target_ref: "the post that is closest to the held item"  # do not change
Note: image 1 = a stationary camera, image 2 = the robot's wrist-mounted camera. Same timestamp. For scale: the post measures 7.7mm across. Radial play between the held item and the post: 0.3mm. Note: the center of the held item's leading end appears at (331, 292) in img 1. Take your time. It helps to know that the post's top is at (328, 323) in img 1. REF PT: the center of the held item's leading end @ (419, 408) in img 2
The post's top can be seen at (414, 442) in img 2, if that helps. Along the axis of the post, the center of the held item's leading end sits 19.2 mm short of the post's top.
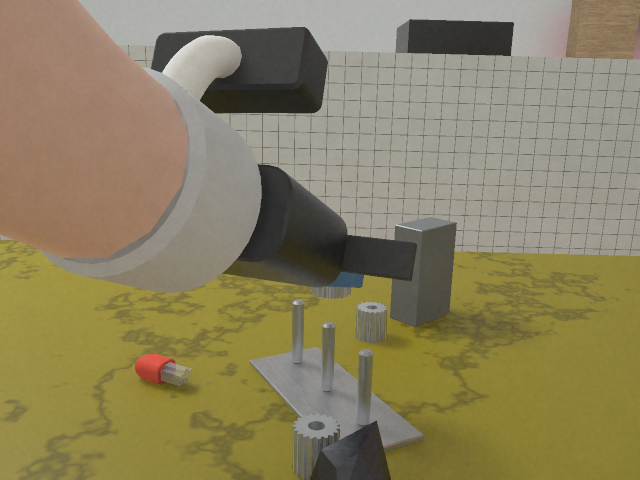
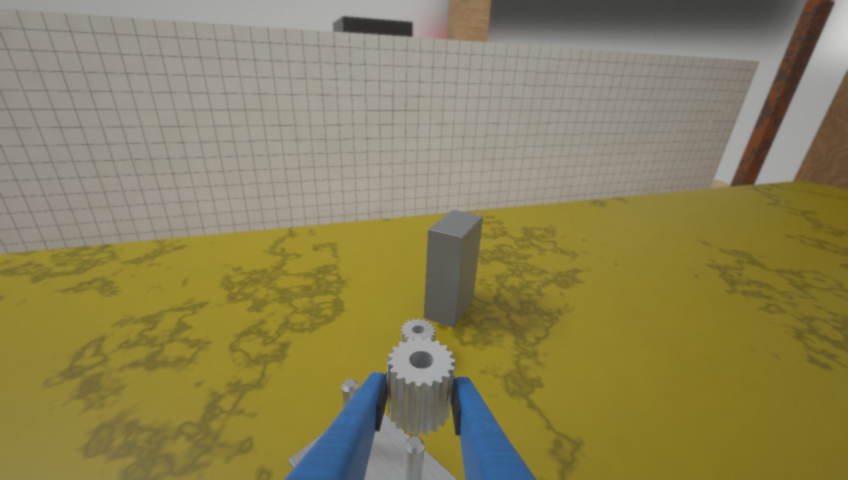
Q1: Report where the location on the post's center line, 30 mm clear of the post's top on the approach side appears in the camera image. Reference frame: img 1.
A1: (330, 274)

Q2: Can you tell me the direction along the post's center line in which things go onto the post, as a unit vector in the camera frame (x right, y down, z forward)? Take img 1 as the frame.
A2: [-0.03, 0.96, 0.27]

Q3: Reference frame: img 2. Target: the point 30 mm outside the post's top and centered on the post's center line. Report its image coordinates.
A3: (417, 386)

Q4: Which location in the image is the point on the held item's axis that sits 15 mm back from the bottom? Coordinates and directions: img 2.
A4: (420, 377)

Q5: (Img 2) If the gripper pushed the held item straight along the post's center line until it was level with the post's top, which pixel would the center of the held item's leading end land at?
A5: (417, 443)

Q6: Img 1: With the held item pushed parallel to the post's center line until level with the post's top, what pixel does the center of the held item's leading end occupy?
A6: (330, 323)
